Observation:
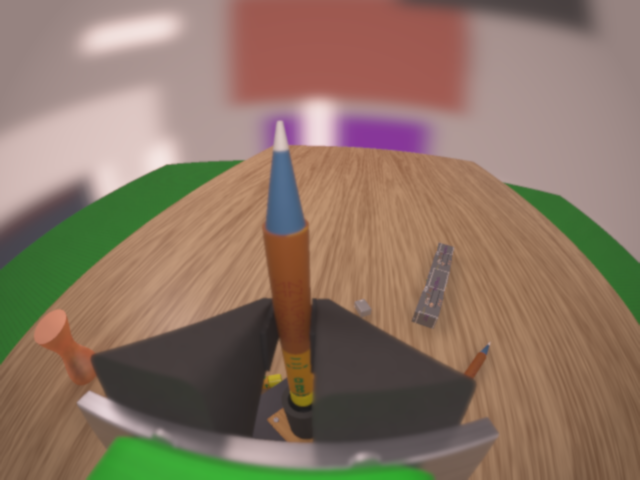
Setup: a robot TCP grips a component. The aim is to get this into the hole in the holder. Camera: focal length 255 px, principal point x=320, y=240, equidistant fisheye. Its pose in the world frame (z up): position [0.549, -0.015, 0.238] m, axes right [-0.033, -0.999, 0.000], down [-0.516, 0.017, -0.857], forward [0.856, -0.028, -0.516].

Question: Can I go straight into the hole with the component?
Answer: Yes. It's lined up and straight, so slide it straight in.
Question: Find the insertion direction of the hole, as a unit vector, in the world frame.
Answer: [0.00, 0.00, -1.00]
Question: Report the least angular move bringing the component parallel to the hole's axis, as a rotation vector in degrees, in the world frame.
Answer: [0, 0, 0]
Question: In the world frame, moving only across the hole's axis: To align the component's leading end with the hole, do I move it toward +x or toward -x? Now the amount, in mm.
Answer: 0 mm
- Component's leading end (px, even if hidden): x=303, y=396
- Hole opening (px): x=302, y=399
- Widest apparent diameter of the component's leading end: 20 px
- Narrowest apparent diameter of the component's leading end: 17 px
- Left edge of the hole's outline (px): x=287, y=400
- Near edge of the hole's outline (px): x=304, y=412
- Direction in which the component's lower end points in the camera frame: [0.00, 0.86, 0.51]
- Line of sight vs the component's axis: 24 deg
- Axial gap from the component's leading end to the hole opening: 4 mm
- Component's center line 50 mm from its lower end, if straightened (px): x=297, y=352
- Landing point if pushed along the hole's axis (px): x=303, y=398
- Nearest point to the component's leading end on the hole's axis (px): x=302, y=396
